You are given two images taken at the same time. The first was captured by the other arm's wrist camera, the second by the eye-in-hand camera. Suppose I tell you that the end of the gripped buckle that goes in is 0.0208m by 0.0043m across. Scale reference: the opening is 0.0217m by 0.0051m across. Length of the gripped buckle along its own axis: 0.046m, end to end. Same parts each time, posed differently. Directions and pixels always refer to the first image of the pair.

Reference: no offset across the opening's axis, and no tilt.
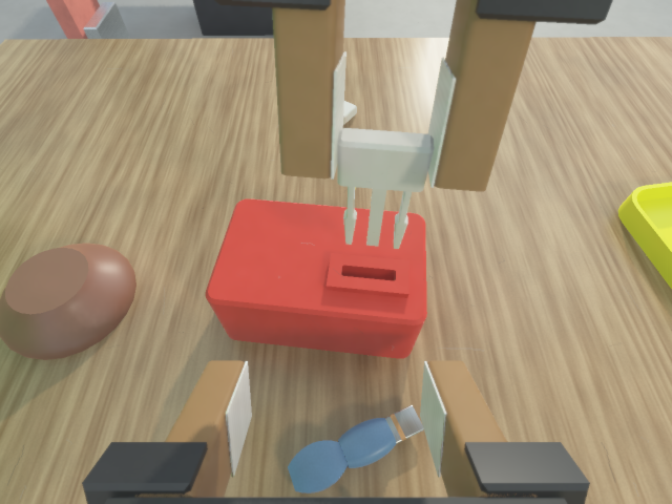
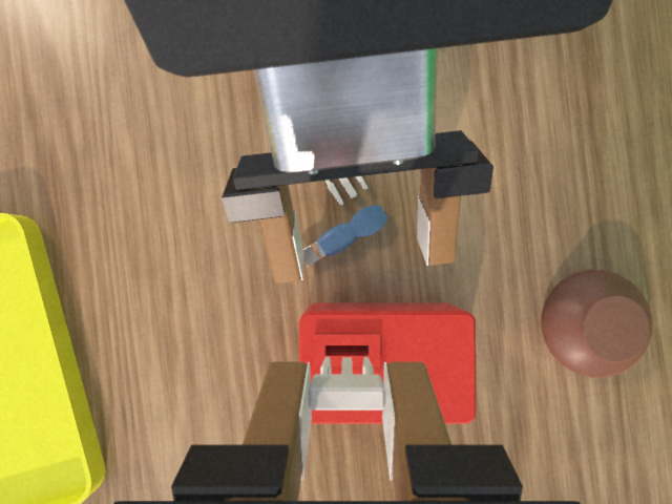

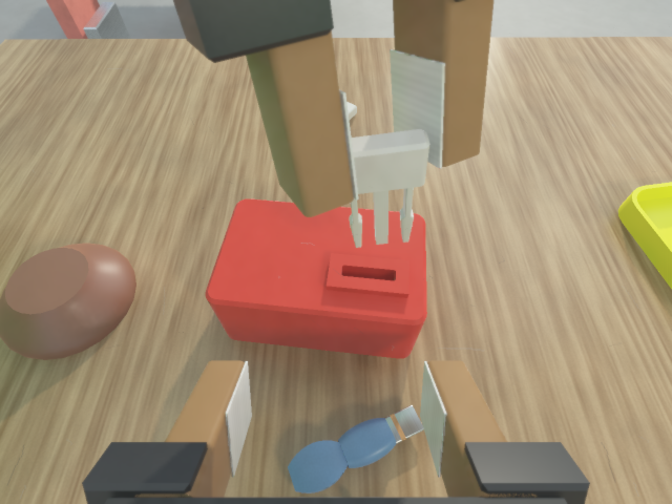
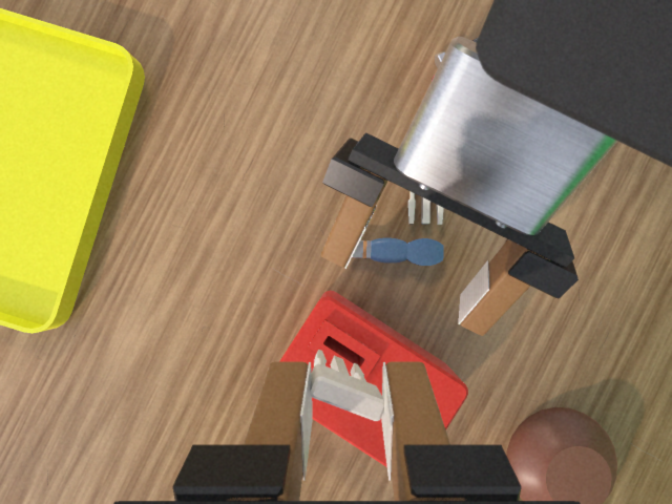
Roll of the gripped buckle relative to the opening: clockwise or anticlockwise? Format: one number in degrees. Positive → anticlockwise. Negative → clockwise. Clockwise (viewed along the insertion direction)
10
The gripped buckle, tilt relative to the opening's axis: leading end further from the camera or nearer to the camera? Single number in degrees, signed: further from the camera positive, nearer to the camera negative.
4
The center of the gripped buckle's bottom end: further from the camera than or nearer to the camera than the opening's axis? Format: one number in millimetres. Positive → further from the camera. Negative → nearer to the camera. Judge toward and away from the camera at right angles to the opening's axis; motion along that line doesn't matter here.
1.2
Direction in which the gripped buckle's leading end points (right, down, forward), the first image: [0.11, 0.53, 0.84]
